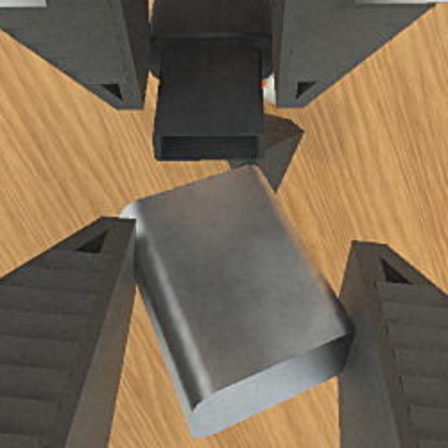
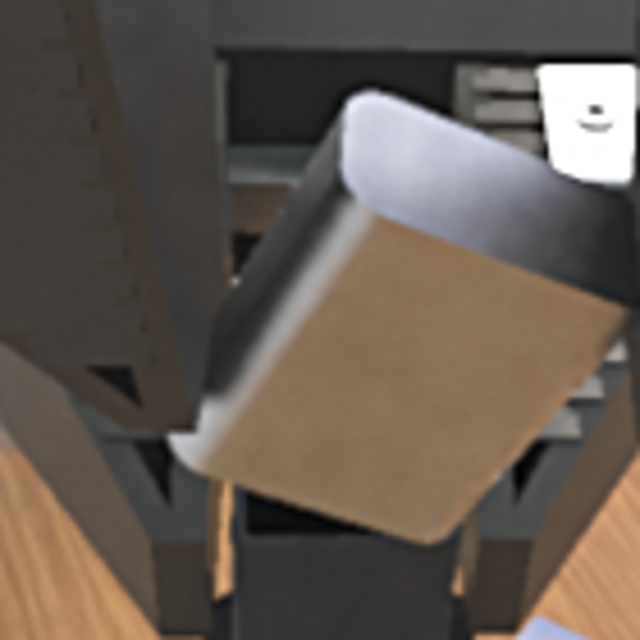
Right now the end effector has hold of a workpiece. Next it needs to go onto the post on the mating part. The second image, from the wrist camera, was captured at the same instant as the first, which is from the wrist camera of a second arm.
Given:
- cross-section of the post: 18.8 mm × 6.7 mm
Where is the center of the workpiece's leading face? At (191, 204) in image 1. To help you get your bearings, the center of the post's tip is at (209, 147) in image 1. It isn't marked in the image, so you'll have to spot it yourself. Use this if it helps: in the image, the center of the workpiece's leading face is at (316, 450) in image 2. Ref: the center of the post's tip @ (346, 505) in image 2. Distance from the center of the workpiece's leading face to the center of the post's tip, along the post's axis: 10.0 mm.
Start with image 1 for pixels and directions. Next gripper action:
Swing the workpiece's back end 24 degrees left and 2 degrees farther from the camera, pivoting on its leading end. Twist it 4 degrees counterclockwise, as seen from its back end. Move the workpiece 2.5 mm right and 1.9 mm closer to the camera. Then push it straight on.
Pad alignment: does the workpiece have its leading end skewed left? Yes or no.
yes
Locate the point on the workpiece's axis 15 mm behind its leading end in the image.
(230, 285)
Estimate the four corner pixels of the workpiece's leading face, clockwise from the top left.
(117, 204), (261, 158), (256, 204), (120, 250)
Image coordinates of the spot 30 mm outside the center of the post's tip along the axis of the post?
(204, 323)
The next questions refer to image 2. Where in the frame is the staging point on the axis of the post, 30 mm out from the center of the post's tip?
(357, 255)
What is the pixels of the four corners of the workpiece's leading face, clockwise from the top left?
(181, 345), (452, 437), (451, 554), (162, 464)
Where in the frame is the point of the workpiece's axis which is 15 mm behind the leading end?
(404, 333)
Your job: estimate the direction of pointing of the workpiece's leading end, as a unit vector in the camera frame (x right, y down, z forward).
[-0.47, 0.63, 0.62]
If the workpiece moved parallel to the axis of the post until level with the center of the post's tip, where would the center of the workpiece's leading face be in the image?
(314, 523)
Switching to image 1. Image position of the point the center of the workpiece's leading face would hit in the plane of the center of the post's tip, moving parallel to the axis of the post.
(194, 154)
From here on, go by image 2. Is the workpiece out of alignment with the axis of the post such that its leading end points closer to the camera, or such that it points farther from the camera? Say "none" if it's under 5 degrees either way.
none
